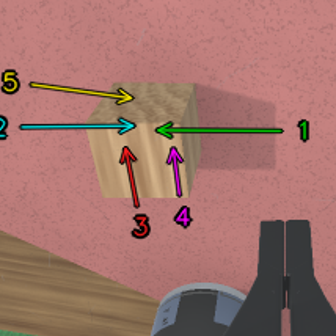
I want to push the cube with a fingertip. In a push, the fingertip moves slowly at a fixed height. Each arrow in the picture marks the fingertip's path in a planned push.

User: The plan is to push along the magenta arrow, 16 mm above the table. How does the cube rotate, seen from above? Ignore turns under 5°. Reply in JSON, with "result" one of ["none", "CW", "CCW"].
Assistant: {"result": "CCW"}
